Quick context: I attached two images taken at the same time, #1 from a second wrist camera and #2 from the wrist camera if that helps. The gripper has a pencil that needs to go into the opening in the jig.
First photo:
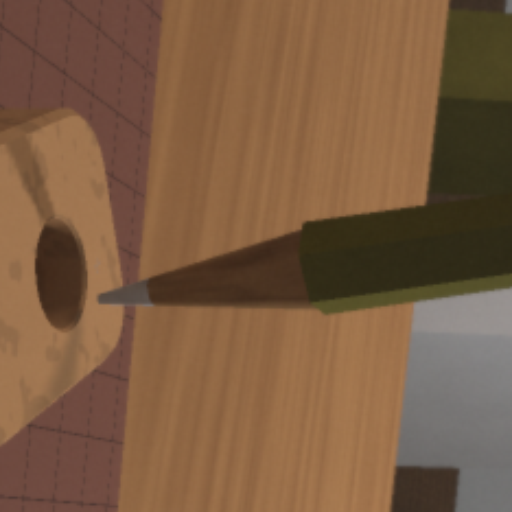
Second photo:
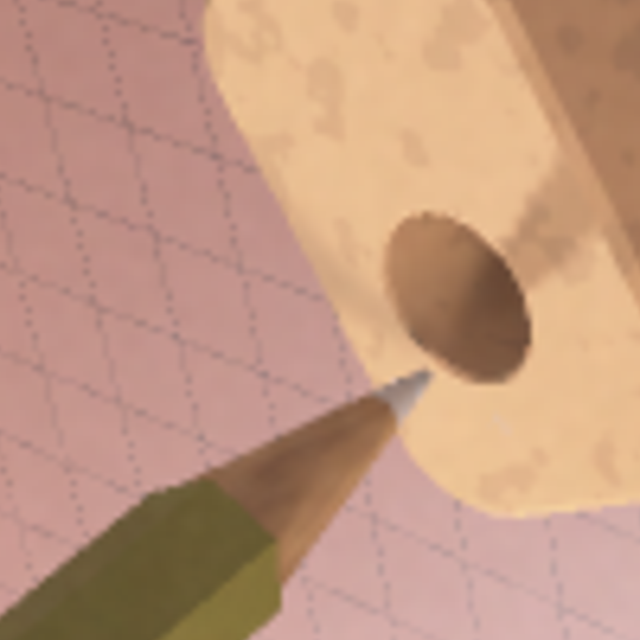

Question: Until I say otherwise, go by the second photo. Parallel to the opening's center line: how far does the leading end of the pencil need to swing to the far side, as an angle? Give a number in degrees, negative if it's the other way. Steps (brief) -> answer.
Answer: Leading end at (427, 374)
20 mm back along its center line: (229, 539)
If it were straight, that would be at (197, 535)
The difference has a component of 21.2 px to the near side
At about 9.8 px/mm, that's 21.2 / 9.8 = 2.2 mm
Its tail end leans asin(2.2 / 20) = 6° that way, so its leading end points to the far side
Final answer: -6
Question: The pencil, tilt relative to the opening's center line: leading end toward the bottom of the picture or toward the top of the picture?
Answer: Up
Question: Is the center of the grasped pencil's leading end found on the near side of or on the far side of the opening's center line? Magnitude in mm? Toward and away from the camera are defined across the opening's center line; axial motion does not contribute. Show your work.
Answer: The second photo: leading end at (427, 374), opening at (454, 298)
The first photo: leading end at (99, 299), opening at (62, 273)
Let g be the gap along the axis, d the offset away from the second photo's camera, and s the offset downward in the second photo
s ≈ 2.7 mm
In the second photo it looks 4.0 mm out along the axis: 0.78 g + 0.63 d - 0.01 s = 4.0
In the first photo it looks 2.6 mm across the axis (down is positive): 0.87 d - 0.49 s = 2.6
Solving: g = 1.5 mm, d = 4.5 mm
Final answer: 4.5 mm to the far side
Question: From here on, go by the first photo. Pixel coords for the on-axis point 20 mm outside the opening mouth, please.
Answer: (275, 269)
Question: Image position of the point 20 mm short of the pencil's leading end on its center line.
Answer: (302, 270)
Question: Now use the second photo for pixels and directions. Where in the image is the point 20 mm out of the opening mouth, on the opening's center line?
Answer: (223, 457)
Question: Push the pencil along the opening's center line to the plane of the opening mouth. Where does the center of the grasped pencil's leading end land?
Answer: (442, 363)
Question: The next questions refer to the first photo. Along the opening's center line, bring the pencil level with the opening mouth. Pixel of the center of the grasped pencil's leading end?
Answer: (84, 299)
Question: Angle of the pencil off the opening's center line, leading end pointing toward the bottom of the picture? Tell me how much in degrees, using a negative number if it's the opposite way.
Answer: 7
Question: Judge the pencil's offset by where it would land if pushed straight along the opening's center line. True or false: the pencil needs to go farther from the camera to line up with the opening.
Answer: False
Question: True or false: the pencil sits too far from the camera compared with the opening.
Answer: True
